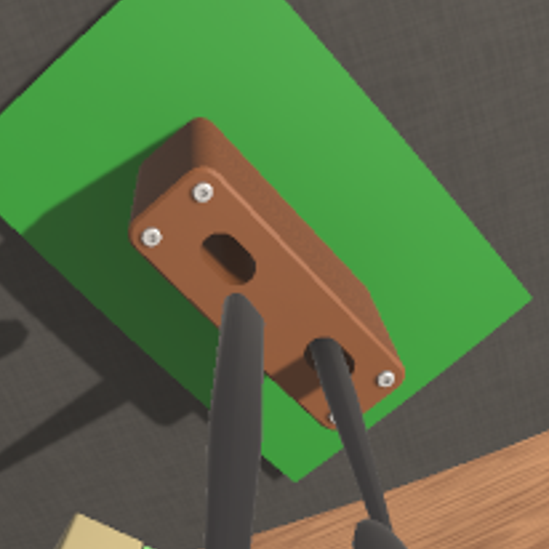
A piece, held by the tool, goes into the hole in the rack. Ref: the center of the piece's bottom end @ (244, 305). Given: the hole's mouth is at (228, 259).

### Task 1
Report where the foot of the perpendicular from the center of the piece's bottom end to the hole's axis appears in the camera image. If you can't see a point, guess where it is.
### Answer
(232, 292)
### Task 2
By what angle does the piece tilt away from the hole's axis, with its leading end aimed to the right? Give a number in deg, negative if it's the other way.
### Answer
+6
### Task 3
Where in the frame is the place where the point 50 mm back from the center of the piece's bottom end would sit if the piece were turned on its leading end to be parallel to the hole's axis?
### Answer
(265, 439)
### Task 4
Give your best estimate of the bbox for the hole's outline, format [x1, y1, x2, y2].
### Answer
[200, 232, 256, 285]
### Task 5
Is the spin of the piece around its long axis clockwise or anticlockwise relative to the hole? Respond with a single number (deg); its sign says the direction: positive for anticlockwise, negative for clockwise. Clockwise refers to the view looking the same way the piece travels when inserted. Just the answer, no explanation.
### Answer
-3
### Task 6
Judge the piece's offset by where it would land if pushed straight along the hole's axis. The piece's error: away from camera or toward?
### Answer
Away from the camera.
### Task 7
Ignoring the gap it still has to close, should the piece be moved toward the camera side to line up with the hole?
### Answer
Yes
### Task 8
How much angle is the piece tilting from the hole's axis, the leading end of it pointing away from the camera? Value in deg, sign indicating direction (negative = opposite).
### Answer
+1
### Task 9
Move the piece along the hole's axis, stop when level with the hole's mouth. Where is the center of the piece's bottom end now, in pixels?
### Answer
(239, 271)
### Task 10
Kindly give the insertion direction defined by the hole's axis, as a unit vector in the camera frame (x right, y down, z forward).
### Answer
[-0.10, -0.31, 0.94]
